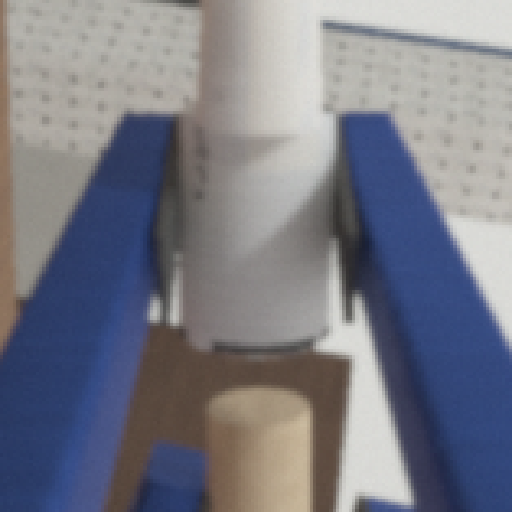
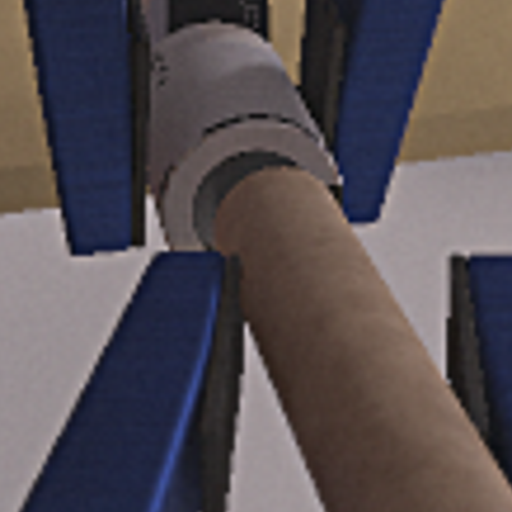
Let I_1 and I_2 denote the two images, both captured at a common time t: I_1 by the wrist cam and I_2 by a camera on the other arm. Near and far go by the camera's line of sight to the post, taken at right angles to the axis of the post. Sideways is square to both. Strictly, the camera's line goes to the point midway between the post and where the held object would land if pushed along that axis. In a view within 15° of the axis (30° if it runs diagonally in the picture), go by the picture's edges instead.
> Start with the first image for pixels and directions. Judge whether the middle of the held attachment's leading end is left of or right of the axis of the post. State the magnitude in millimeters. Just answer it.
0 mm
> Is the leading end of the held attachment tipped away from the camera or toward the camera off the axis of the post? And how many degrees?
3° away
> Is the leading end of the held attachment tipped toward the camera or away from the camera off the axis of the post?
away
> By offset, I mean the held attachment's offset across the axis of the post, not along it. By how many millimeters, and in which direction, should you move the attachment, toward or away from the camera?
2 mm toward the camera
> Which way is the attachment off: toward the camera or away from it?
Away from the camera, 2 mm.
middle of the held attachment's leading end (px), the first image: (254, 329)
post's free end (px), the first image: (258, 406)
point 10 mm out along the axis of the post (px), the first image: (257, 315)
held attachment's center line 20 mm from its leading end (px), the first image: (257, 151)
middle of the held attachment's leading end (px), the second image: (253, 207)
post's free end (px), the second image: (276, 227)
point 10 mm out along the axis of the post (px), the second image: (252, 181)
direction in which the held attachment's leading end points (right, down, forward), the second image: [0.24, 0.32, -0.92]
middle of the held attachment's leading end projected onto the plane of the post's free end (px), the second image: (271, 244)
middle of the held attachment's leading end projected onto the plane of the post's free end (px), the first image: (254, 401)
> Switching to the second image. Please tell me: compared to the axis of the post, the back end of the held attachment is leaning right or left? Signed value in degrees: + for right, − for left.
+2
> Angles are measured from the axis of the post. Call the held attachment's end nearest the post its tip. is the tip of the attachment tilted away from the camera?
yes
